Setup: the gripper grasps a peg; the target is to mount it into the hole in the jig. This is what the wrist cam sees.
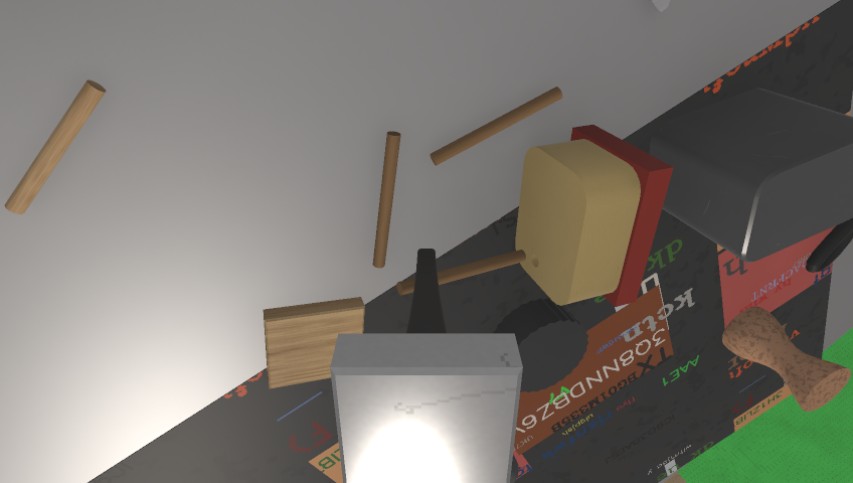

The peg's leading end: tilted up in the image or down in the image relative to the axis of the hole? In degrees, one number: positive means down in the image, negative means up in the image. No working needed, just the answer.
-2
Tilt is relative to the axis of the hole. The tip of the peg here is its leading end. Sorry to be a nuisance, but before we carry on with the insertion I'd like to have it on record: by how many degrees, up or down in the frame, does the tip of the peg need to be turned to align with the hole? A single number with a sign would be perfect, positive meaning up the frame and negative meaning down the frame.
-2°
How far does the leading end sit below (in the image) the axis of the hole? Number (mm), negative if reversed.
-2.8
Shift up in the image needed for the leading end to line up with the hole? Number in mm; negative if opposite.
-2.8
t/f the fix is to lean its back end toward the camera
false
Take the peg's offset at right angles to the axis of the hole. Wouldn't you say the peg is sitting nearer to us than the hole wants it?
Yes
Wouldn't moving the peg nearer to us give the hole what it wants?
No
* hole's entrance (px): (535, 260)
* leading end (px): (522, 255)
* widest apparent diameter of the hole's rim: 13 px
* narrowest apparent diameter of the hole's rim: 6 px
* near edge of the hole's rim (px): (538, 260)
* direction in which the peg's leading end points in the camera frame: [0.88, -0.20, 0.43]
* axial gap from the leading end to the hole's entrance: 6.7 mm
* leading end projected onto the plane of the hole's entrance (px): (539, 251)
